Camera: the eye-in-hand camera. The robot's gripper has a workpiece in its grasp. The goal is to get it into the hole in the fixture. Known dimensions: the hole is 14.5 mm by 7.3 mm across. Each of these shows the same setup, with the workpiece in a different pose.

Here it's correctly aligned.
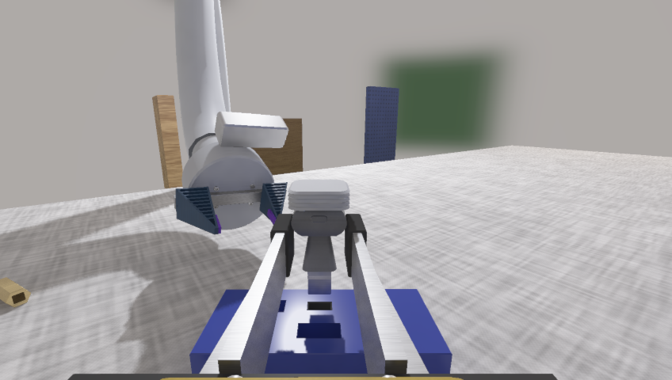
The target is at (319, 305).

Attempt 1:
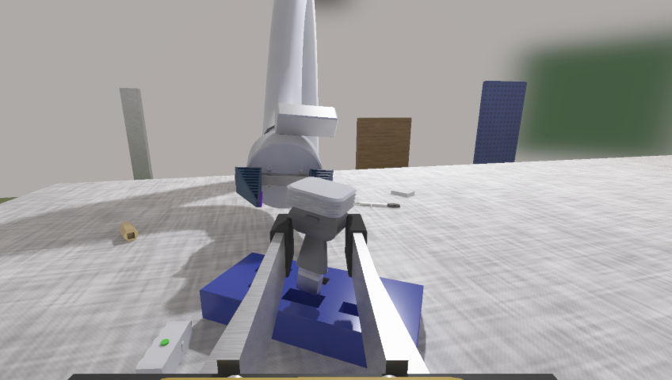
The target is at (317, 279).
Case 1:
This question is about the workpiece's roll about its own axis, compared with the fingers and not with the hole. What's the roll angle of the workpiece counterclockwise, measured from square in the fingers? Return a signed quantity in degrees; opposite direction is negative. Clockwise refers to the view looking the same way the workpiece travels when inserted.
-24

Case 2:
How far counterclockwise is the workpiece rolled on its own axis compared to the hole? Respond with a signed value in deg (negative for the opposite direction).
-3

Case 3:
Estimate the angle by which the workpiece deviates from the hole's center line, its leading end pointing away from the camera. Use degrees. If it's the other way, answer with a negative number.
3

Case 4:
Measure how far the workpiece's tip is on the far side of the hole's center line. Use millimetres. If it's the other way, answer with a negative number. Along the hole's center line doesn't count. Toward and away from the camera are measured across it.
-13.8

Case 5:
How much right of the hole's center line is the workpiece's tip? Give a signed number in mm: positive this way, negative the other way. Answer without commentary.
-5.7
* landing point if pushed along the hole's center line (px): (308, 291)

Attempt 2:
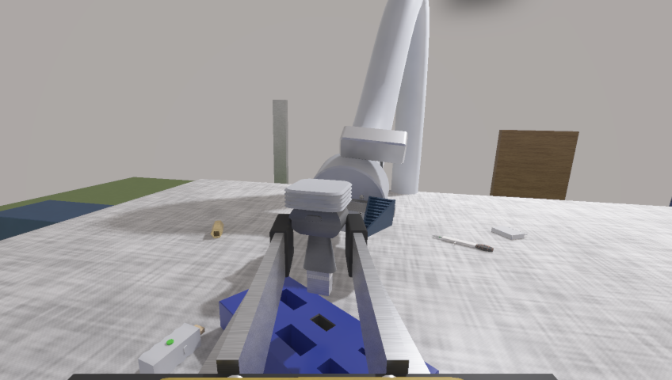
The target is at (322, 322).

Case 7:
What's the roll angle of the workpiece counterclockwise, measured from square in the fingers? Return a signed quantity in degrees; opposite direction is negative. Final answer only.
-18

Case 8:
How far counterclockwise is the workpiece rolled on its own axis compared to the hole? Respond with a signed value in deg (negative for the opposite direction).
29

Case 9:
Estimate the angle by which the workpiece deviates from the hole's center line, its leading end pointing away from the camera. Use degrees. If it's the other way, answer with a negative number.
1

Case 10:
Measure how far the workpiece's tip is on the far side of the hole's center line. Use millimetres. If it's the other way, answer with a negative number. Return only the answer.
1.5

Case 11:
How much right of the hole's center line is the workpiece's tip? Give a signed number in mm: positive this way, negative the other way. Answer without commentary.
-2.2
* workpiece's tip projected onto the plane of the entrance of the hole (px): (319, 320)

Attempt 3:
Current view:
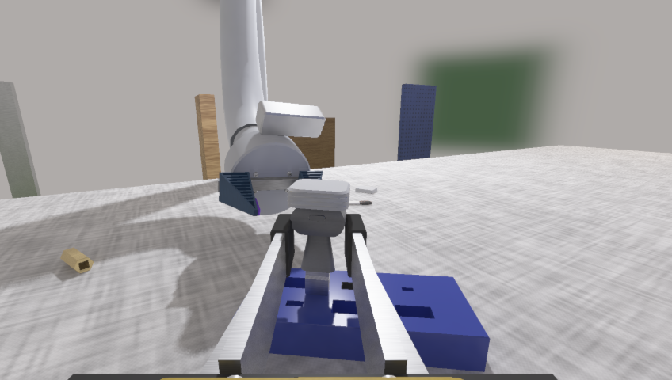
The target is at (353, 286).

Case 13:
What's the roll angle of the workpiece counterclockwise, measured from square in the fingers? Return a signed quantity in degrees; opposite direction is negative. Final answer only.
-7

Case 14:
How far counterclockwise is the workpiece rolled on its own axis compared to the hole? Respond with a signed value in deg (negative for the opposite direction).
-1

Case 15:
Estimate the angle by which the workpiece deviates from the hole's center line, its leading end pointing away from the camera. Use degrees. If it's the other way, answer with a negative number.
-1

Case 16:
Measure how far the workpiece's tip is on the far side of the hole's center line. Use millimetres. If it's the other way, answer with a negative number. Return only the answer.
-8.3

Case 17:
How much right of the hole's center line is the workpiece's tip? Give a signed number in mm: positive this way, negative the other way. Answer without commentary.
-23.0
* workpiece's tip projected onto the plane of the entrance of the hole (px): (317, 292)

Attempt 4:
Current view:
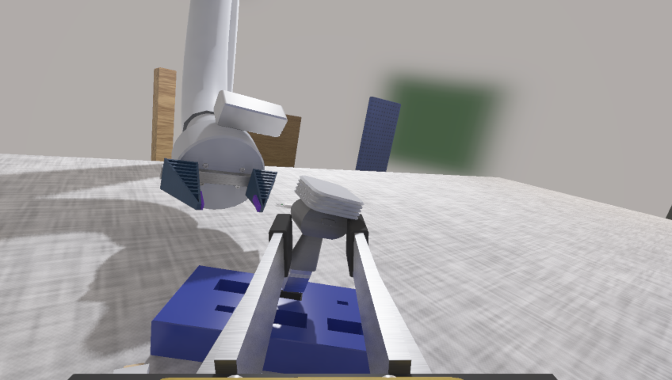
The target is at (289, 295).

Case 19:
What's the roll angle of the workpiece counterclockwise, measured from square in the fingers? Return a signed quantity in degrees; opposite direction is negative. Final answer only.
25

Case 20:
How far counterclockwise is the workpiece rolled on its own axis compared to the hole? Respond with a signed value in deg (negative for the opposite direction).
25

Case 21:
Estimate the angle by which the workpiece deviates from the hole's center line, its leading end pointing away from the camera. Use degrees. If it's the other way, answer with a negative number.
0

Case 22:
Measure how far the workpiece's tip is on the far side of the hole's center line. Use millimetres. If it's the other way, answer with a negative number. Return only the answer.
-3.1

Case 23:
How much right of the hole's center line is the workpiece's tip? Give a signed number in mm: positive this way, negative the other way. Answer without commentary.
0.6
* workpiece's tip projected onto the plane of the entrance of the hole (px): (290, 298)

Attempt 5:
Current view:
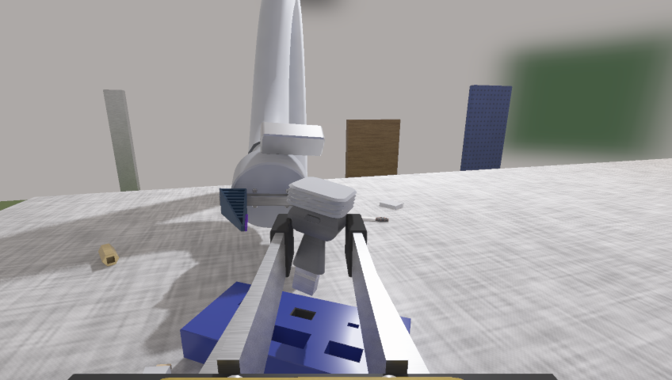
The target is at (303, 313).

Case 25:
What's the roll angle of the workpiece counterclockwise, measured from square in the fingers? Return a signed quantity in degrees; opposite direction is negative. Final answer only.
-21

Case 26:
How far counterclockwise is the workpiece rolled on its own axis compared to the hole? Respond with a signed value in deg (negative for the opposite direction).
-2

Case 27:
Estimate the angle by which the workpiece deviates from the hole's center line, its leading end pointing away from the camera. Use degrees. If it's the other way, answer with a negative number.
3

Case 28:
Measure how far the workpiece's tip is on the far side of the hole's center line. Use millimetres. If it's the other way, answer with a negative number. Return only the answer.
-4.7

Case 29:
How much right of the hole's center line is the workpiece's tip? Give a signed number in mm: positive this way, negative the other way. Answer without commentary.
1.1
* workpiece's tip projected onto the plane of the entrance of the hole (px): (304, 318)
